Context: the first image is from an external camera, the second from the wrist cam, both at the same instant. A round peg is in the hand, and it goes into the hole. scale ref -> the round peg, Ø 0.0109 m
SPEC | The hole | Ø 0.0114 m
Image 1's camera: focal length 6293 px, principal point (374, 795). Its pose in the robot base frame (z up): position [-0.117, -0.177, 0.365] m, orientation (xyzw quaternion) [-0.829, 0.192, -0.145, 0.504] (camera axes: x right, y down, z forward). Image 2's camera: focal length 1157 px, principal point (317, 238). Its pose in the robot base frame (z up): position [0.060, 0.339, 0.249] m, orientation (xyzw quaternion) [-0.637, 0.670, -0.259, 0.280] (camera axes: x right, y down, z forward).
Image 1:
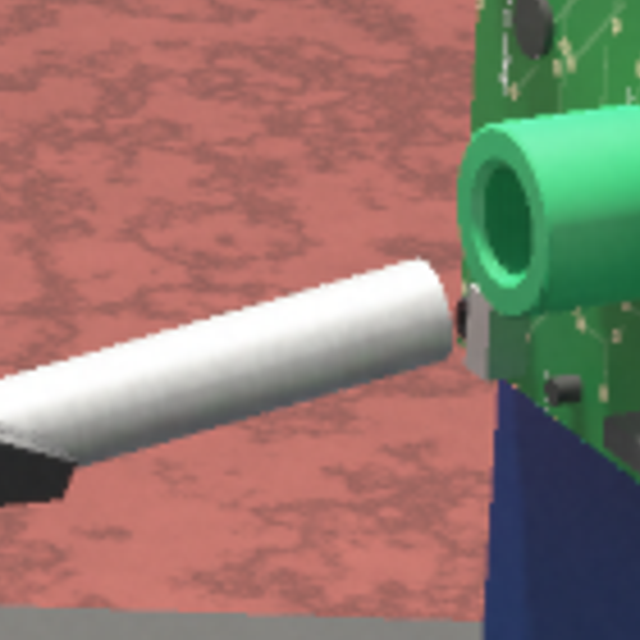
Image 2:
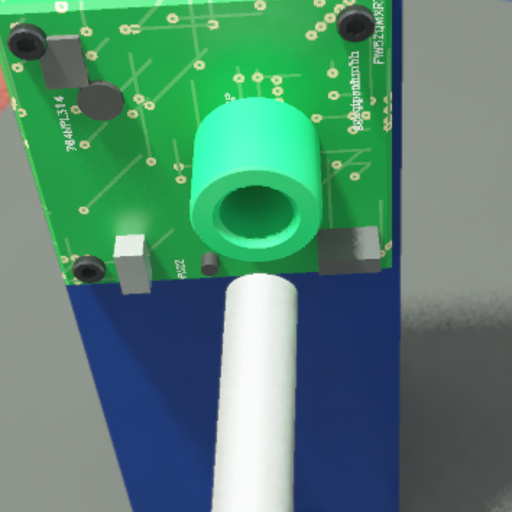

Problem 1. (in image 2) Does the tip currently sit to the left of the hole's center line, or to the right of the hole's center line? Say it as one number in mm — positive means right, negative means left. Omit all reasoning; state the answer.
0.9

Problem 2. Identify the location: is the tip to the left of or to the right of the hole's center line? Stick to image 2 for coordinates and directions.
Right

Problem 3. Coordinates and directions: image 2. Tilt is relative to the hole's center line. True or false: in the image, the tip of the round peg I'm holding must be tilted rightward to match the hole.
False

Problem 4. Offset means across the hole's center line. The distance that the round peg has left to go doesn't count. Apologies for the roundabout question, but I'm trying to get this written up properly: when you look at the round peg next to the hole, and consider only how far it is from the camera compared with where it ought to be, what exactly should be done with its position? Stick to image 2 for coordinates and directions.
Move it closer to the camera

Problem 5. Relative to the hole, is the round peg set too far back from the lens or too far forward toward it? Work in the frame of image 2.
Too far back from the lens, 8.5 mm.

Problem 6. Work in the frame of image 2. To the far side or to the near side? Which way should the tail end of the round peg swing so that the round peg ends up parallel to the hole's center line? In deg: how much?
Near side, 9 deg

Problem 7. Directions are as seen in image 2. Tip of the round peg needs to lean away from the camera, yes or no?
Yes
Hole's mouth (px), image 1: (501, 222)
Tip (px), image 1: (430, 310)
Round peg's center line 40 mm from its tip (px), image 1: (75, 413)
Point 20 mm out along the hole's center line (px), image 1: (329, 248)
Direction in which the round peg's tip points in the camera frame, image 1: [0.90, -0.29, 0.32]
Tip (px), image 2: (262, 293)
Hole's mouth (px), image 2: (256, 217)
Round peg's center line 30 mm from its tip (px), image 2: (253, 476)
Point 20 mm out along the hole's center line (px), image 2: (255, 316)
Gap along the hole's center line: 8.0 mm
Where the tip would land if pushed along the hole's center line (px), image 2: (262, 256)
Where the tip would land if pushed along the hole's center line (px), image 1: (497, 299)
